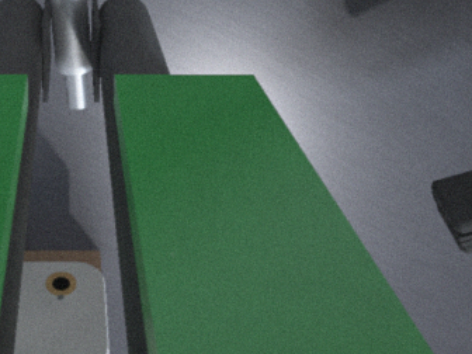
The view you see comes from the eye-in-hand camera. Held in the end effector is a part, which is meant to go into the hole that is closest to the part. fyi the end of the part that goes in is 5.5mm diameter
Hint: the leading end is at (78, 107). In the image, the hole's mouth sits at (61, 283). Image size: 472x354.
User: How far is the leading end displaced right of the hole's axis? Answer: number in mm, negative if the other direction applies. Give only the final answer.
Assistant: 4.9
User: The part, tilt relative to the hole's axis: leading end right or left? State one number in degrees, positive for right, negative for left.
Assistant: 5
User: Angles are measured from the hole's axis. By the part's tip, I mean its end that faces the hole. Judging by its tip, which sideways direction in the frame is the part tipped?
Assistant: Right
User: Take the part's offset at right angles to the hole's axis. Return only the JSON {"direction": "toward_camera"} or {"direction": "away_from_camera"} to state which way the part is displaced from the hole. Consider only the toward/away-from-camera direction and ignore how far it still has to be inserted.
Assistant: {"direction": "toward_camera"}
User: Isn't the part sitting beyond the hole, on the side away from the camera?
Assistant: No
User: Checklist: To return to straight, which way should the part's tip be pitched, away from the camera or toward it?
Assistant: The tip should be pitched 5° away from the camera.
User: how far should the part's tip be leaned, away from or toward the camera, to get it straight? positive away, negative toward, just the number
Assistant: +5°
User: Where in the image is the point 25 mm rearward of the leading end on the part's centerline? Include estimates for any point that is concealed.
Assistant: (69, 14)
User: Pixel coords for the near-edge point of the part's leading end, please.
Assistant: (78, 110)
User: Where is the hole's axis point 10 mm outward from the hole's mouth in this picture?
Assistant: (60, 259)
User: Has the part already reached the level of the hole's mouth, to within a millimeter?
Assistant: no
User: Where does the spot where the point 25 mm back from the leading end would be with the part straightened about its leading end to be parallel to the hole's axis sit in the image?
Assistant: (78, 17)
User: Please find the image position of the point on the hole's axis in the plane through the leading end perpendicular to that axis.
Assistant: (59, 91)
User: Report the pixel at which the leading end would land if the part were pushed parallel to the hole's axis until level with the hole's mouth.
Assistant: (77, 304)
